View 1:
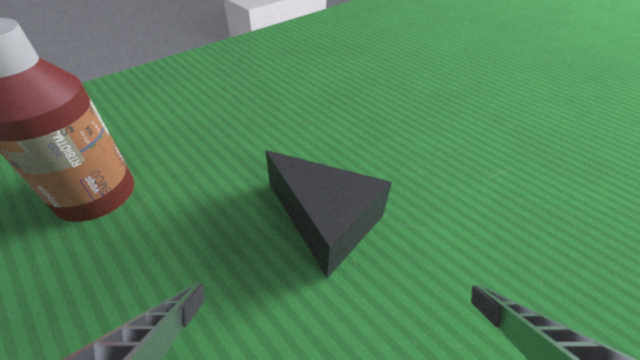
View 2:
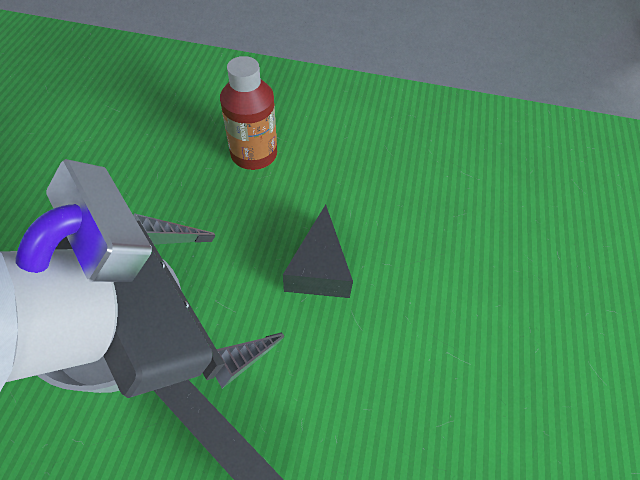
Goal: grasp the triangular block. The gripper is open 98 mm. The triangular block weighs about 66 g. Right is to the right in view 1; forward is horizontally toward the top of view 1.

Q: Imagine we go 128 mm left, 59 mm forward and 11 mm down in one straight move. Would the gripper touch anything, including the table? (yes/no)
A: no
